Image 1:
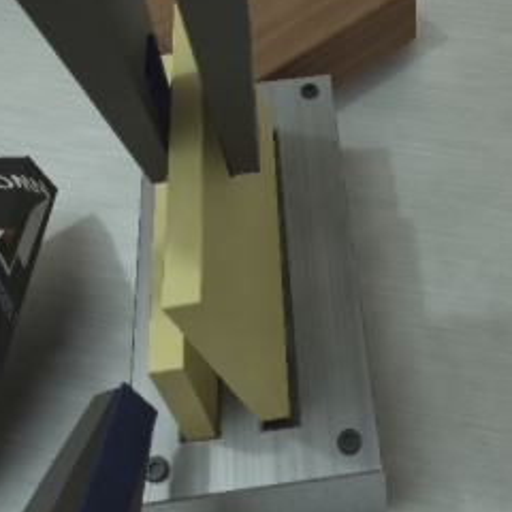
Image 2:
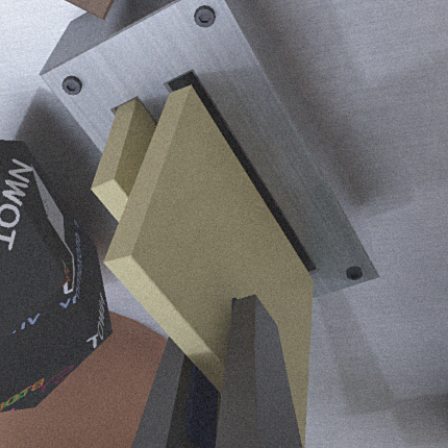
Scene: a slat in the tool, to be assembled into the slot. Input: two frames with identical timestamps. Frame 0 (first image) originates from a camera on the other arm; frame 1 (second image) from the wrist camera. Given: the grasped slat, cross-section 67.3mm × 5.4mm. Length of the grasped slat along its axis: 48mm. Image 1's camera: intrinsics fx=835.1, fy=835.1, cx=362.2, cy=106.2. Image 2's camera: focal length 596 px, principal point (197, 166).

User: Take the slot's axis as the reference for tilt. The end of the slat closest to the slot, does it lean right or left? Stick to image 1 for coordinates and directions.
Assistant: It leans right.
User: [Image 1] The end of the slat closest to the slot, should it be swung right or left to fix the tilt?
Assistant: It should be swung left.
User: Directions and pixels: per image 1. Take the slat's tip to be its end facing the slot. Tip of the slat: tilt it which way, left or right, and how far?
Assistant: 9° to the left
